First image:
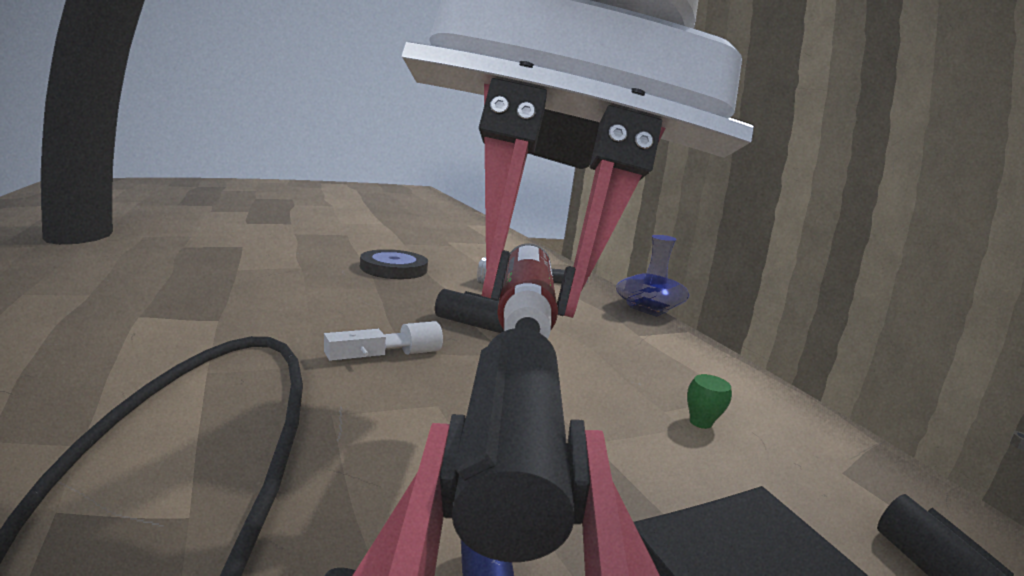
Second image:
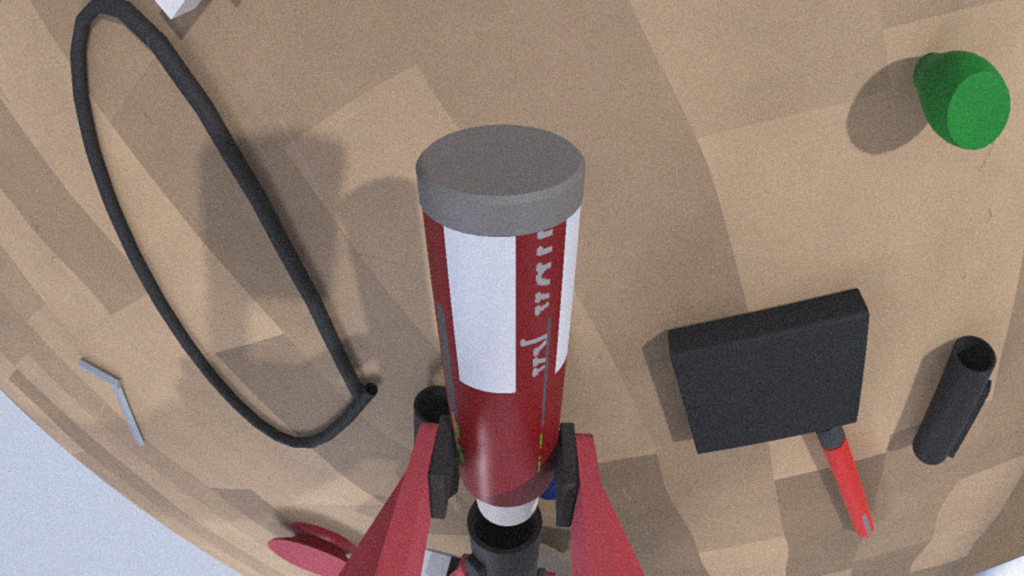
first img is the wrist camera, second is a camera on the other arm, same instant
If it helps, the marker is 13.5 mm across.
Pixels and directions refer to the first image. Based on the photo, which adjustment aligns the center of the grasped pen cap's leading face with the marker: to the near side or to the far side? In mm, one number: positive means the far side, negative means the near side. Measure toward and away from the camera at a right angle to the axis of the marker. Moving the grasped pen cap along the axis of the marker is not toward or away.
-2.5
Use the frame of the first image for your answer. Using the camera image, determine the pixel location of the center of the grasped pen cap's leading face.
(520, 361)
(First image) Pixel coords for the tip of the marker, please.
(527, 341)
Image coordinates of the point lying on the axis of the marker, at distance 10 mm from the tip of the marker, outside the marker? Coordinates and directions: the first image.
(527, 356)
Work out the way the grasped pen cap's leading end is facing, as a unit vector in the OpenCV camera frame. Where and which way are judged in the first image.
[0.03, -0.27, 0.96]
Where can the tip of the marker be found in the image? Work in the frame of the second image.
(507, 517)
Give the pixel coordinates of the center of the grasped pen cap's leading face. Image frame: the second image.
(504, 519)
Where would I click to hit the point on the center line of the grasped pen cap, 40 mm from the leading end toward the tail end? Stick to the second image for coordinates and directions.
(506, 574)
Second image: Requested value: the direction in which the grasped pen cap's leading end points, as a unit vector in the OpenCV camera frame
[0.00, -0.76, -0.65]
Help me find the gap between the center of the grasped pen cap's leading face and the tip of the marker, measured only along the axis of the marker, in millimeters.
7.4 mm
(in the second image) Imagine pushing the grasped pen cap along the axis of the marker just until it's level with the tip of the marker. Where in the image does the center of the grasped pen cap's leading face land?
(504, 506)
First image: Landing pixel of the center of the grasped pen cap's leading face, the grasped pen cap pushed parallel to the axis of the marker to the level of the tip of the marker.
(520, 350)
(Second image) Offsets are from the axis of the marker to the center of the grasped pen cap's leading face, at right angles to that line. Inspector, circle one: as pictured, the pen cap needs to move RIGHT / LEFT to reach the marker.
Right
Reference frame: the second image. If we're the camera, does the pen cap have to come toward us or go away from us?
toward us
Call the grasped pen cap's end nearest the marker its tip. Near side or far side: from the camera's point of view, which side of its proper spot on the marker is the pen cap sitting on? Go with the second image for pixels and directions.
Far side
